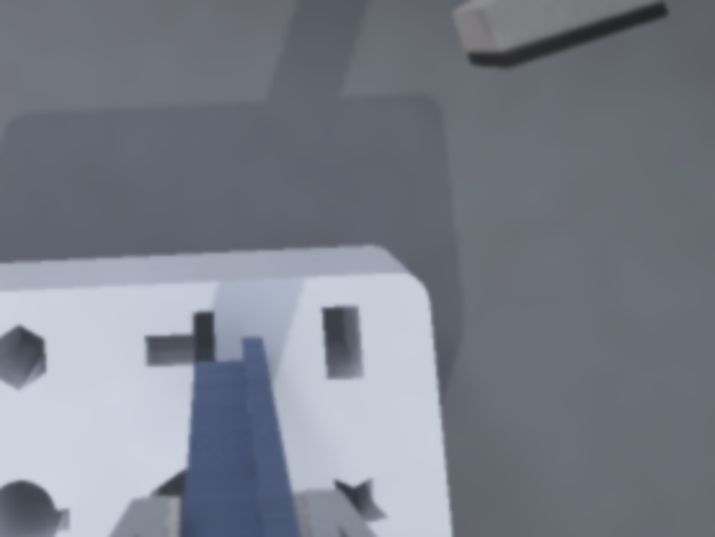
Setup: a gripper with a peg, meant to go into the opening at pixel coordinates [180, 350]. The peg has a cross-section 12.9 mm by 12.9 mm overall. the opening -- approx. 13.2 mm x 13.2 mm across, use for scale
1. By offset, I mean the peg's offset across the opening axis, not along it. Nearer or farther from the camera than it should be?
farther
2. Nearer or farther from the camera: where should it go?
nearer
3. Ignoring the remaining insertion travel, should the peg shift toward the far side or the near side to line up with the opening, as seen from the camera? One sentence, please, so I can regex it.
It should shift toward the near side.
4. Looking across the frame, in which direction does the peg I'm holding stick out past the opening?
To the right.
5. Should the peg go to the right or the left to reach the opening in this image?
The left
